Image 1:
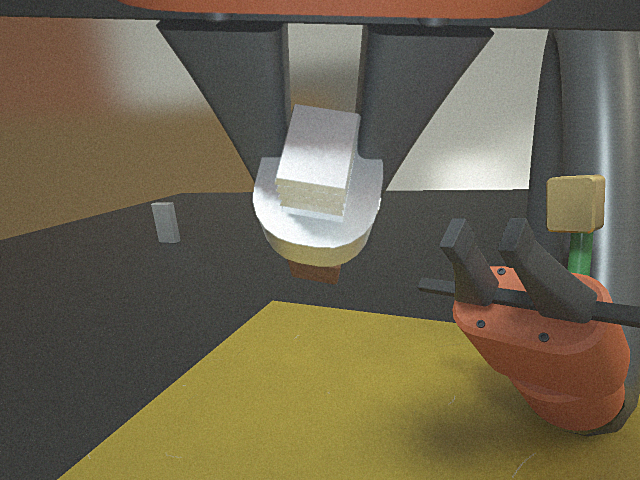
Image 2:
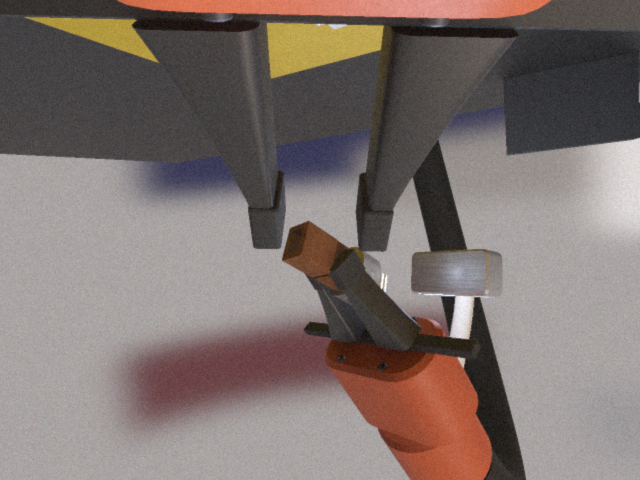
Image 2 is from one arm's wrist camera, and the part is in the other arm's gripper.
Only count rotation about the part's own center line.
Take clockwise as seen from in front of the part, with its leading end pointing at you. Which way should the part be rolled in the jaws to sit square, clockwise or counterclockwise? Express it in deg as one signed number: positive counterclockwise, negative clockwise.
-9
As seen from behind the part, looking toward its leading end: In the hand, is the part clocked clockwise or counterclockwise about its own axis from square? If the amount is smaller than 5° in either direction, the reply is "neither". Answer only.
Clockwise
